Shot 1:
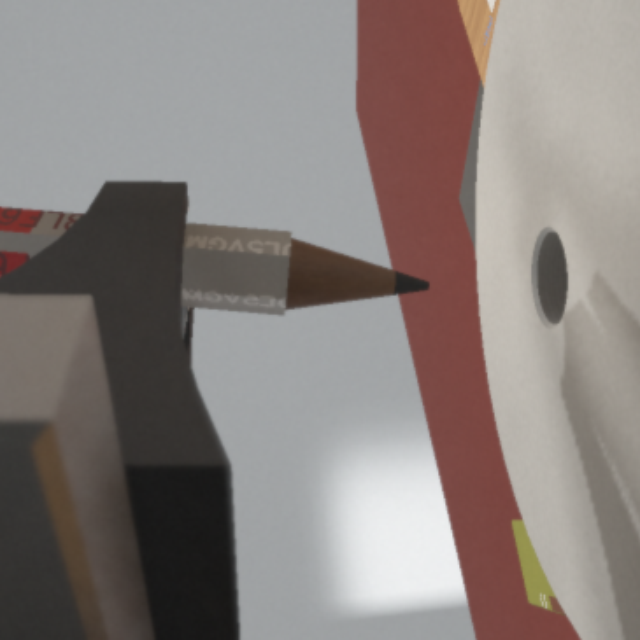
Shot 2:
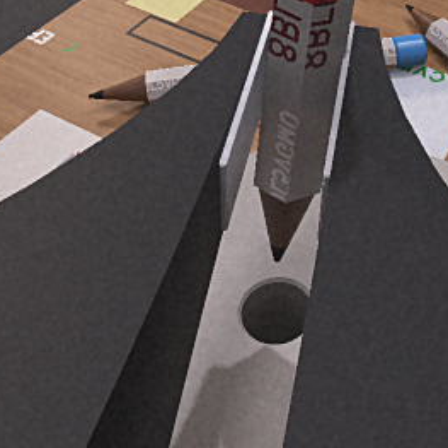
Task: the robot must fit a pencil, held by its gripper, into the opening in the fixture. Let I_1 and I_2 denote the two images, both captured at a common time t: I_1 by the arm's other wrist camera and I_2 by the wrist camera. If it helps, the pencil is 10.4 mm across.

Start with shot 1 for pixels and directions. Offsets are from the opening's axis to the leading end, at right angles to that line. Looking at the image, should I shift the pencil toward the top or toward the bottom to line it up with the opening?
Shift it toward the top of the image.
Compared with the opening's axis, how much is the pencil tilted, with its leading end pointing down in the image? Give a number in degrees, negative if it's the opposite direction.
+5
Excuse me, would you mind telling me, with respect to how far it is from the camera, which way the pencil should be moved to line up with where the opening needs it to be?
Farther from the camera
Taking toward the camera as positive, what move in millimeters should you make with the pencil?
-0.9 mm
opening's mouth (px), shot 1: (548, 277)
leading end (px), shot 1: (428, 285)
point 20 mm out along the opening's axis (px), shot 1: (386, 277)
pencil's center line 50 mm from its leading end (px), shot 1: (23, 250)
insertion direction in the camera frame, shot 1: [1.00, 0.00, 0.00]
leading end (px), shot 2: (277, 259)
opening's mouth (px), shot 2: (277, 310)
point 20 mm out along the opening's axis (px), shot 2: (281, 230)
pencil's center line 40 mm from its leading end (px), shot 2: (309, 38)
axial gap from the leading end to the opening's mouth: 15.0 mm
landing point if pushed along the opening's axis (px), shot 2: (274, 317)
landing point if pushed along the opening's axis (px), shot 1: (551, 286)
